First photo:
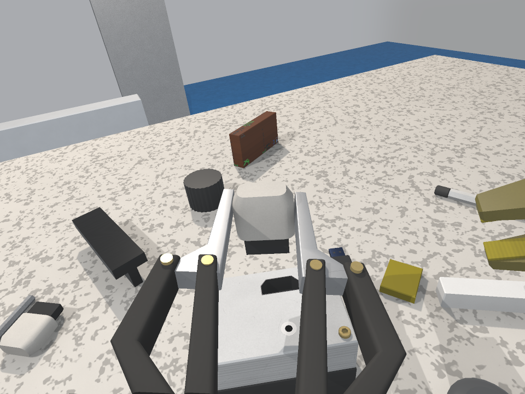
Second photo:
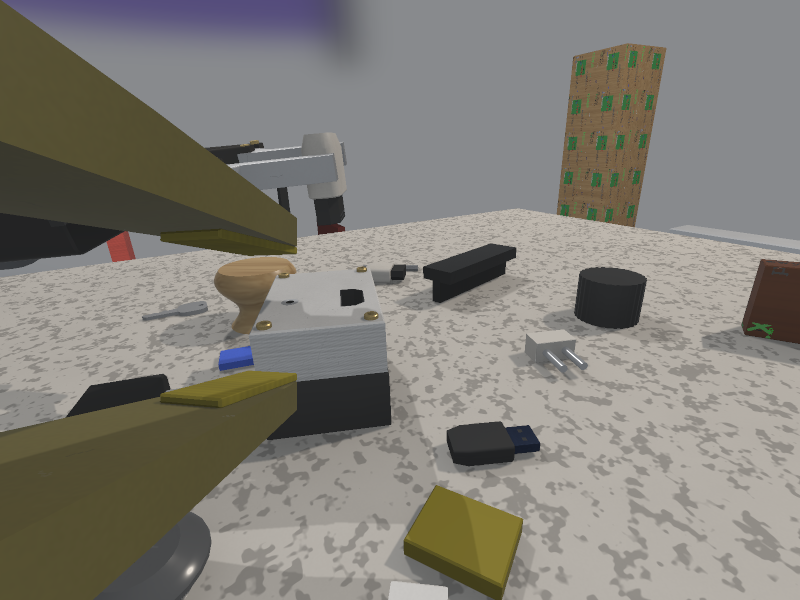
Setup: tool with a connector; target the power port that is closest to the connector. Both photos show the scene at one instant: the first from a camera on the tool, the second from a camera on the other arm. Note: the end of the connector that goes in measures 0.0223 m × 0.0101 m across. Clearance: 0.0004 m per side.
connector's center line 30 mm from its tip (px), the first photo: [263, 202]
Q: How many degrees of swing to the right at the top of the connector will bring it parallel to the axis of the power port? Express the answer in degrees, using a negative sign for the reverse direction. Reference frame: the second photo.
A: 3
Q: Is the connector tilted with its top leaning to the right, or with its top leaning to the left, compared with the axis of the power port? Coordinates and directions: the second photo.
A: left
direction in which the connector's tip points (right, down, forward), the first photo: [0.09, 0.79, 0.60]
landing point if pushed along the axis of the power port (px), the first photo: [273, 293]
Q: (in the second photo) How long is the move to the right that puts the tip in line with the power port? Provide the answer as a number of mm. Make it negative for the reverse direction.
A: 6.0
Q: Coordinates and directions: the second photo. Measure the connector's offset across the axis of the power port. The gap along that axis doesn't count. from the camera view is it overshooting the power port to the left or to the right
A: to the left
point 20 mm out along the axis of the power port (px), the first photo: [277, 261]
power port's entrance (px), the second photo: [352, 296]
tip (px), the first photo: [268, 247]
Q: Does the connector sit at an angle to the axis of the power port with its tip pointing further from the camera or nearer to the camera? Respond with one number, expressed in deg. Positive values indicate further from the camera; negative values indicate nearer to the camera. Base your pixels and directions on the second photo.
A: 0
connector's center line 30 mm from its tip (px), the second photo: [322, 153]
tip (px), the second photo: [332, 220]
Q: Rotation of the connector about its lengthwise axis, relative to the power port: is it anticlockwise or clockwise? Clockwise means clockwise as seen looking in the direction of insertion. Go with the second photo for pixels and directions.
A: clockwise
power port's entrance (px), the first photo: [279, 284]
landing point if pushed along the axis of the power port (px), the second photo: [339, 294]
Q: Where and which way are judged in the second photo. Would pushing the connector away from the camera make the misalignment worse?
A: Yes
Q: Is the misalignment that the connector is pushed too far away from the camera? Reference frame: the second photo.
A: Yes
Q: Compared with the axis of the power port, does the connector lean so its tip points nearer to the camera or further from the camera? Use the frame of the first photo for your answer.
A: further
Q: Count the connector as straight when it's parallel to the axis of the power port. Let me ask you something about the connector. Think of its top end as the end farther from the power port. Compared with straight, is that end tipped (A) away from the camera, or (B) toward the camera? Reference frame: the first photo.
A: B
